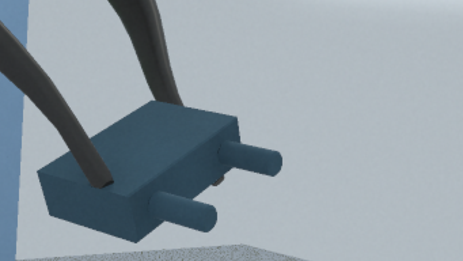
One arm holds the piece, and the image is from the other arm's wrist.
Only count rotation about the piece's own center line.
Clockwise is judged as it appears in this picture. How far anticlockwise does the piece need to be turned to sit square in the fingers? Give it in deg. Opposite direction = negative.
-27
